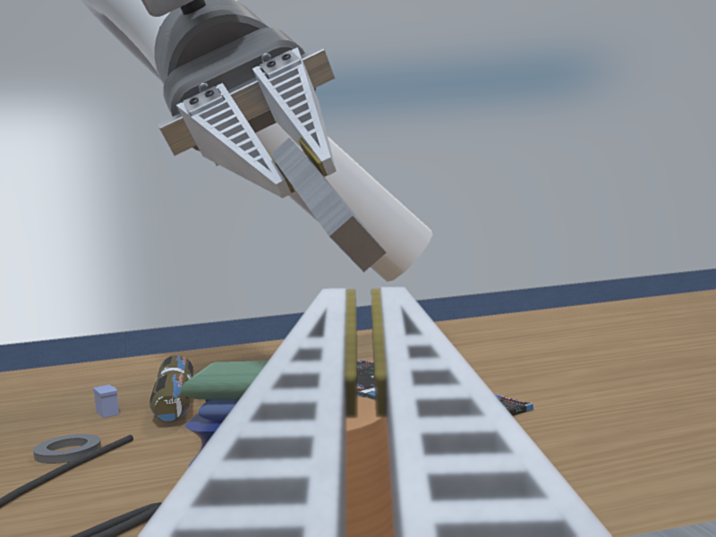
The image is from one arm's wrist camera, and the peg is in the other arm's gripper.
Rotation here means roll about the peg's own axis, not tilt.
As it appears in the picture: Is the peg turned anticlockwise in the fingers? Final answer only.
Yes
